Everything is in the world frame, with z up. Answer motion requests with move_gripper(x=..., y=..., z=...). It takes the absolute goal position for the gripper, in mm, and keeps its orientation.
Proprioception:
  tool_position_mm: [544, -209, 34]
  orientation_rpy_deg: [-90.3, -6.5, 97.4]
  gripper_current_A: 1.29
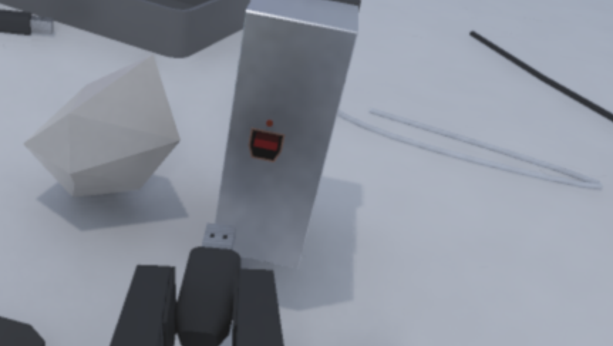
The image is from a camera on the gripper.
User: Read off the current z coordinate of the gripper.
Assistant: 34 mm

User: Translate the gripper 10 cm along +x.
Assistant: move_gripper(x=644, y=-209, z=34)
